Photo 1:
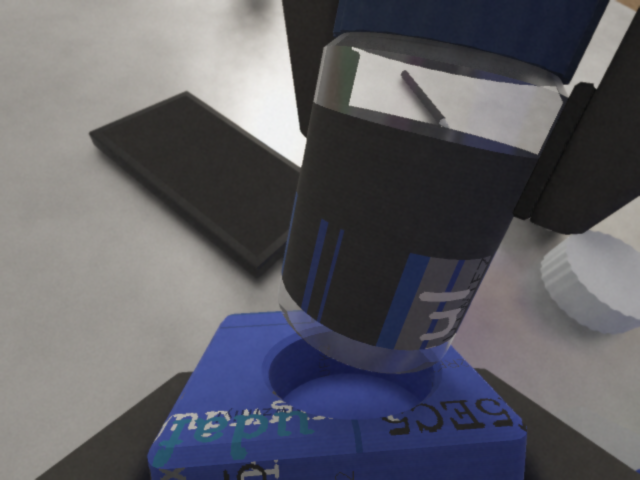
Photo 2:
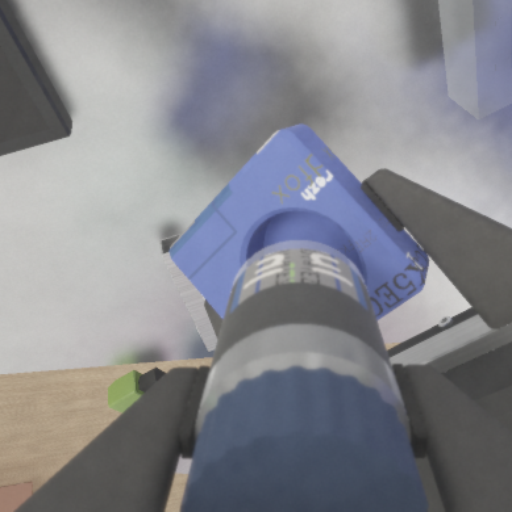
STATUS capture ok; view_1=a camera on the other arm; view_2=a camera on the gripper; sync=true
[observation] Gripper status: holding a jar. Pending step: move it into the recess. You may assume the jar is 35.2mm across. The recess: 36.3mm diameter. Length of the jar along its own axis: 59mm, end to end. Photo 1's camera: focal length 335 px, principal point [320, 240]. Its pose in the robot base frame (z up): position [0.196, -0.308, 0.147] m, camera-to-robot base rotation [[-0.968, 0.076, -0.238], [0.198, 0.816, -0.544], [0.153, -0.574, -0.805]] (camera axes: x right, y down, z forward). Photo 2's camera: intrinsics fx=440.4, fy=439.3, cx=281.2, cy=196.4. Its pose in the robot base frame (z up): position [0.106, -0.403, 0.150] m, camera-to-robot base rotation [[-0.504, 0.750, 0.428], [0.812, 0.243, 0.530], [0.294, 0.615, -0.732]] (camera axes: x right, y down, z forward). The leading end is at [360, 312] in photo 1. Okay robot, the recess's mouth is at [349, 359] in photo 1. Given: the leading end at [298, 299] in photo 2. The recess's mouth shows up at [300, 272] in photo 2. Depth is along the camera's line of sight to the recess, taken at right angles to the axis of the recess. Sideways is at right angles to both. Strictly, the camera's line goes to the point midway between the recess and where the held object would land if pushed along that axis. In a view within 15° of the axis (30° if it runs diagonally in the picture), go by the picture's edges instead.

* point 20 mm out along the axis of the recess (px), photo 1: [347, 272]
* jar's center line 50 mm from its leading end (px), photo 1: [450, 37]
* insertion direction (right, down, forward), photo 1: [0.04, 0.99, 0.17]
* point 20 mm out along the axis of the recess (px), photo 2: [272, 304]
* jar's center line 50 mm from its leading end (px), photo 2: [302, 471]
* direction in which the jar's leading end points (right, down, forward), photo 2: [0.02, -0.30, 0.95]
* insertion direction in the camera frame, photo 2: [0.38, -0.25, 0.89]
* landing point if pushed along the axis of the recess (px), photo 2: [313, 279]
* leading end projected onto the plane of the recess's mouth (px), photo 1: [361, 368]
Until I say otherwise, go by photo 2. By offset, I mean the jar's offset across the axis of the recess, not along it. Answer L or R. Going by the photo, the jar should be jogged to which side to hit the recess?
L
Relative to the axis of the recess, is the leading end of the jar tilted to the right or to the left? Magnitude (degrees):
left, 18.5°
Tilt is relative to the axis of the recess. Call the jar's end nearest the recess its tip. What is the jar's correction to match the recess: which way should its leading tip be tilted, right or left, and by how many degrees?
Right, 18.5 degrees
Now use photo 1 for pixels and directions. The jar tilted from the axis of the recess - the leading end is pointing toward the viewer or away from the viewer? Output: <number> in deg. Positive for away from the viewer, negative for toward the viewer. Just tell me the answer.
+14.6
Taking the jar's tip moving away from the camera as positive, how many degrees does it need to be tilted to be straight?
-14.6°
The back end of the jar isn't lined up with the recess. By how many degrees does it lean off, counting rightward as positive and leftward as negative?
+15.4°
